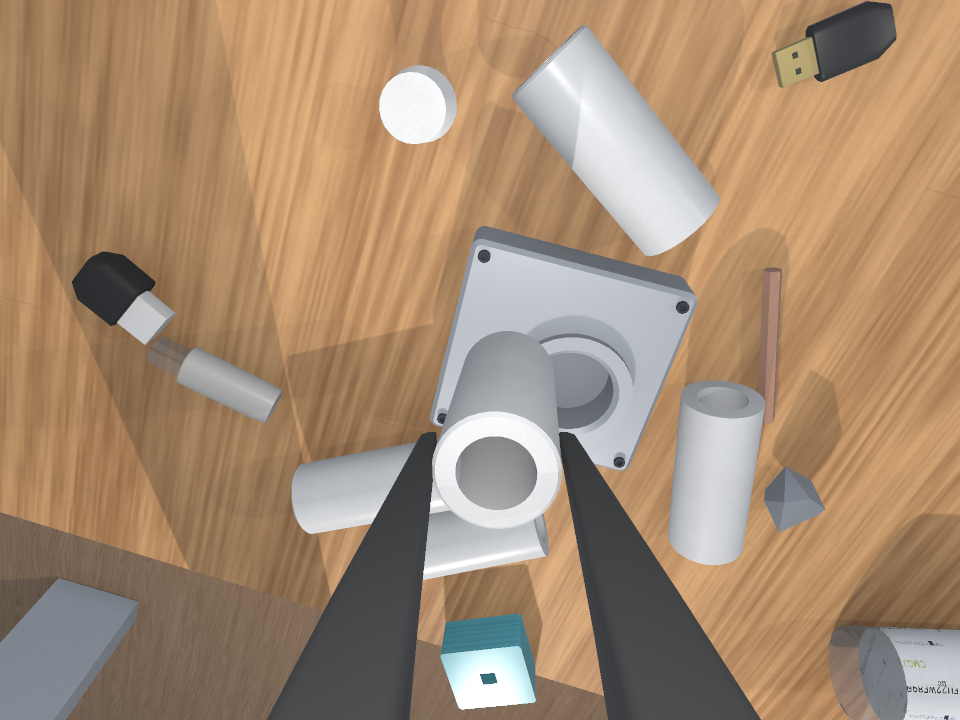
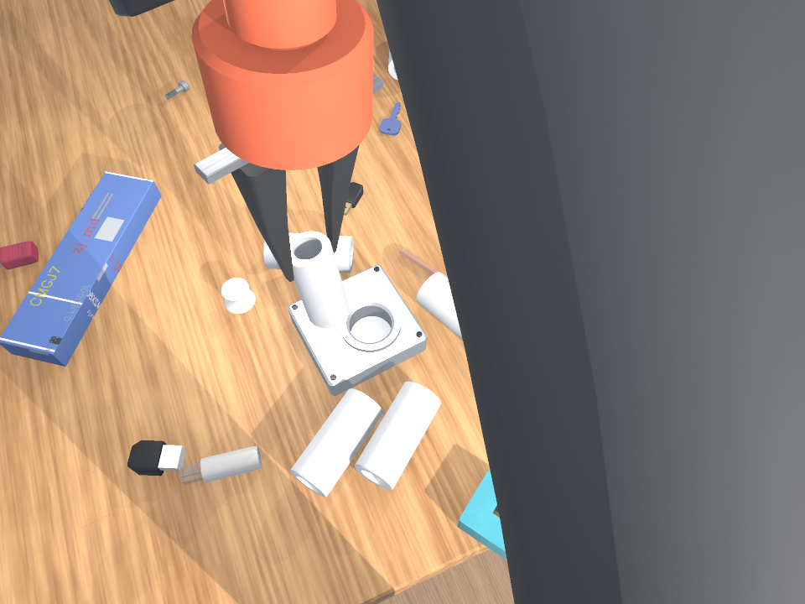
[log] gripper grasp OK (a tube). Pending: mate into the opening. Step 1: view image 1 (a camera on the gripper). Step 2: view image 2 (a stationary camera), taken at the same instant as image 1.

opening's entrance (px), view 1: [570, 394]
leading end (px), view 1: [507, 374]
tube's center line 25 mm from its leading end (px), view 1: [504, 401]
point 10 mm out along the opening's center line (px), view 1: [571, 406]
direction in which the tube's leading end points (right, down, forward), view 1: [0.08, -0.31, 0.95]
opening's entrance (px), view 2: [370, 322]
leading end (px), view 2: [328, 310]
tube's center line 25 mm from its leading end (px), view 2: [321, 291]
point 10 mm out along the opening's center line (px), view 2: [369, 316]
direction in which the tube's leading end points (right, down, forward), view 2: [0.10, 0.58, 0.81]
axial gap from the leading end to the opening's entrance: 23.3 mm
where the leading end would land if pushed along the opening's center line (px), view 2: [331, 325]
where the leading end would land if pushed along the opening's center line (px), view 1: [509, 347]

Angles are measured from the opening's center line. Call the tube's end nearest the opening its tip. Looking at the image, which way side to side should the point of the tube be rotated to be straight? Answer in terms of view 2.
Left

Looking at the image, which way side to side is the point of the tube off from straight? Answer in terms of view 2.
Right

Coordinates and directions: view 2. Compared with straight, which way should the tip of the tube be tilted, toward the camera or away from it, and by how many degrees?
Away from the camera, 6°

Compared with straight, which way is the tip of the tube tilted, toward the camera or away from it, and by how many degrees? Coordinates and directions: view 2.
Toward the camera, 6°

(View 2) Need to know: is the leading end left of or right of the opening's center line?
left

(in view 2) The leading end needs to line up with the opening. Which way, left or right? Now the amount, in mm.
30.7 mm right
